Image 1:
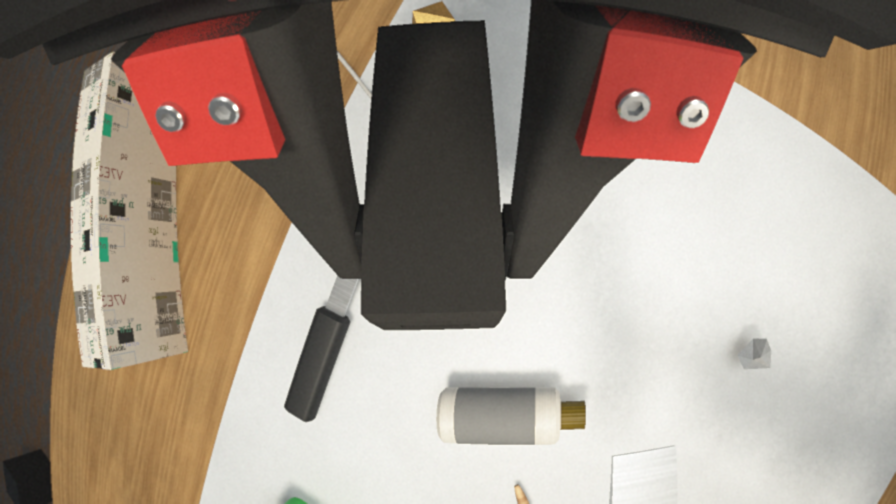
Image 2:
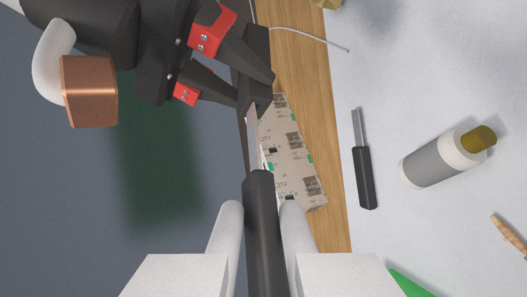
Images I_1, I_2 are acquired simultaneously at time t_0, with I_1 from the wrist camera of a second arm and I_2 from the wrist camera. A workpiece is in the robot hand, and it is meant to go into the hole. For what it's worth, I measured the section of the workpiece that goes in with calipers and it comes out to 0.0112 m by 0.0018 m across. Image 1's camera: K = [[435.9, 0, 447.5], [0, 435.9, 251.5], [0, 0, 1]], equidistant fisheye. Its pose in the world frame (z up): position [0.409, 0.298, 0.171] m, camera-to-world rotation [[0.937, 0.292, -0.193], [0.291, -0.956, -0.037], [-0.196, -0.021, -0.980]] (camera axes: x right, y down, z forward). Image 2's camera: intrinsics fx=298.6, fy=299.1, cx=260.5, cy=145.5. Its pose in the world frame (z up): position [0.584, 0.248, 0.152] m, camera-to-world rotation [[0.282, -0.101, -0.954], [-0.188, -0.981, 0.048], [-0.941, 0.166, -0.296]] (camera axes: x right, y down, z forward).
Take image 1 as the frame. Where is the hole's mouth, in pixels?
(435, 326)
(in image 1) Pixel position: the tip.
(644, 451)
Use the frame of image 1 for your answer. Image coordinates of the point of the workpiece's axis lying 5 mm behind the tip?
(644, 480)
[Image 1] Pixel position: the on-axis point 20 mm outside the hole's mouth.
(437, 434)
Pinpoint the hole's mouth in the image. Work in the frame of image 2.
(255, 109)
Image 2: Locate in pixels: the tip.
(250, 108)
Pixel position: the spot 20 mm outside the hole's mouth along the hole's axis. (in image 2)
(255, 136)
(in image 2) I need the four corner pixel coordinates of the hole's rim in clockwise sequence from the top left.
(255, 104), (260, 104), (254, 115), (249, 114)
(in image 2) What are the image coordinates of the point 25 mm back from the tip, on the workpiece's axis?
(254, 151)
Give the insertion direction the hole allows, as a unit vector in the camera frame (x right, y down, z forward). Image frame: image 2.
[-0.03, -0.89, 0.45]
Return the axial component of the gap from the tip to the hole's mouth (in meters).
0.0230
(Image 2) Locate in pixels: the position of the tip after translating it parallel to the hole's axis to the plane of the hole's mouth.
(249, 73)
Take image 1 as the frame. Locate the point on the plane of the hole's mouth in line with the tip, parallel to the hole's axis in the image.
(636, 305)
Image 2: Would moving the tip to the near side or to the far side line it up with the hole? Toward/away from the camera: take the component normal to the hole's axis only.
far side
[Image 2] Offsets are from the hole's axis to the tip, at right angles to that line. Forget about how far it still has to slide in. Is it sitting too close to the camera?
Yes
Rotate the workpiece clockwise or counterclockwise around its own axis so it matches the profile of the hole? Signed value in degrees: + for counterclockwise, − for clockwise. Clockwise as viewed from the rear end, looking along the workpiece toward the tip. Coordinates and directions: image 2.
-1
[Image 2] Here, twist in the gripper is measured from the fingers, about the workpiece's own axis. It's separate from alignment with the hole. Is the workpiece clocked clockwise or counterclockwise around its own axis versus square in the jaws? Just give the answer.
clockwise
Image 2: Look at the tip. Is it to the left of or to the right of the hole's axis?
left
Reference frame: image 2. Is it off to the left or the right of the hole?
left
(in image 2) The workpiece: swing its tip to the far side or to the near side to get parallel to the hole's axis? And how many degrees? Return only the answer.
0°
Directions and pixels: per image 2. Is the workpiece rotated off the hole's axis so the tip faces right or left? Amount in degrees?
3° left
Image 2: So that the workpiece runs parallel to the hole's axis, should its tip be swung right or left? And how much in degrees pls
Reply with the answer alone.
3° right
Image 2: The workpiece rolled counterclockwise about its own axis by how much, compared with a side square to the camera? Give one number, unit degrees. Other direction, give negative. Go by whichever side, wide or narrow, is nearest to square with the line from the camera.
-21
